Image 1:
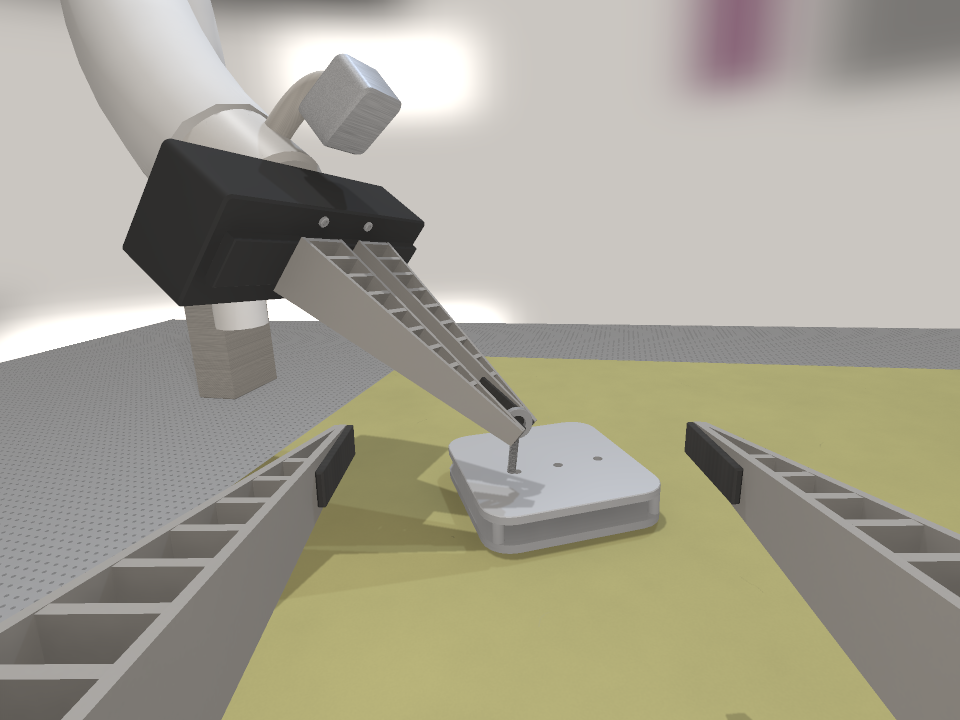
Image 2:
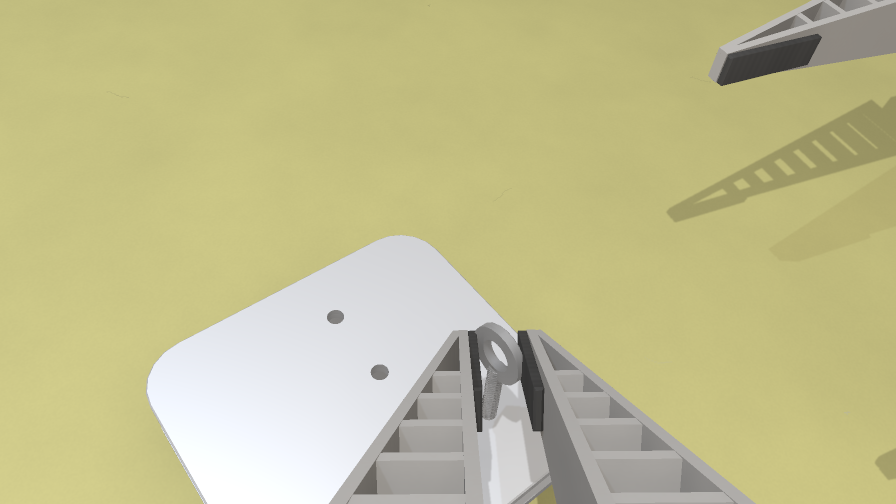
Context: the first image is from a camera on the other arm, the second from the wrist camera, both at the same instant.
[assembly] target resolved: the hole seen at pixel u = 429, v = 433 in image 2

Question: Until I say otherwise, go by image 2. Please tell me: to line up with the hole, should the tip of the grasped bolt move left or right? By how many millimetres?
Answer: left, 13.1 mm
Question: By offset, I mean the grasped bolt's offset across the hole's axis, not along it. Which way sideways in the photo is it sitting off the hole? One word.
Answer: right
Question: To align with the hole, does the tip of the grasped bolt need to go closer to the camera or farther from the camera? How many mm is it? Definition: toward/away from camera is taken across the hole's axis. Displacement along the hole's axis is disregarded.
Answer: closer, 5.6 mm
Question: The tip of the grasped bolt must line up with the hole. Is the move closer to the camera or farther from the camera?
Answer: closer
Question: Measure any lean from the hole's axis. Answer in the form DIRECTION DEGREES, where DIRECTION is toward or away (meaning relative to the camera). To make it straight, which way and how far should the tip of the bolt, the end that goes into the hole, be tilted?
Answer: away 6
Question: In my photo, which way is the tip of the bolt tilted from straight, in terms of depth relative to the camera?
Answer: Toward the camera
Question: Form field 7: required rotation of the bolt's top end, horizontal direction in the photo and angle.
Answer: Right, 3°
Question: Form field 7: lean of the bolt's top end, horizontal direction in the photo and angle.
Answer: Left, 3°
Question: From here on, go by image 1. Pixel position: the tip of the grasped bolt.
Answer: (511, 471)
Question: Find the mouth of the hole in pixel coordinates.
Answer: (516, 471)
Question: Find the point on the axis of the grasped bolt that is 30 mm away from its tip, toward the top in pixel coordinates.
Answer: (517, 409)
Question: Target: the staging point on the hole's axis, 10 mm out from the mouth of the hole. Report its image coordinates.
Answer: (516, 452)
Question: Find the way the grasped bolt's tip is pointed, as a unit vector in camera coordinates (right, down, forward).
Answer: [-0.08, 0.96, 0.28]
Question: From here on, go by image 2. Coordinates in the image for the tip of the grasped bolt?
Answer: (488, 413)
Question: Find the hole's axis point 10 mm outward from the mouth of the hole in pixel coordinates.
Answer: (431, 415)
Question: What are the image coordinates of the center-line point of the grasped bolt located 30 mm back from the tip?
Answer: (502, 335)
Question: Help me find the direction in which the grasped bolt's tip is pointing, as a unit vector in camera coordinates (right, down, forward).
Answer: [-0.06, 0.72, 0.69]
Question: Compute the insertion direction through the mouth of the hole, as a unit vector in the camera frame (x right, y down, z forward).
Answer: [-0.09, 0.64, 0.77]
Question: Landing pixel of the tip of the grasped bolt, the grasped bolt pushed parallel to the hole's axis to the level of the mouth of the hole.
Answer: (484, 426)
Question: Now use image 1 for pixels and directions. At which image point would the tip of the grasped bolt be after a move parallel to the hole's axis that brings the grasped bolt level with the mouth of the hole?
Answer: (511, 485)
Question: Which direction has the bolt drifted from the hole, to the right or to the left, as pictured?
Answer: It has drifted to the left.
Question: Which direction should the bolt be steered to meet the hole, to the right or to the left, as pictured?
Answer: It should be steered to the right.
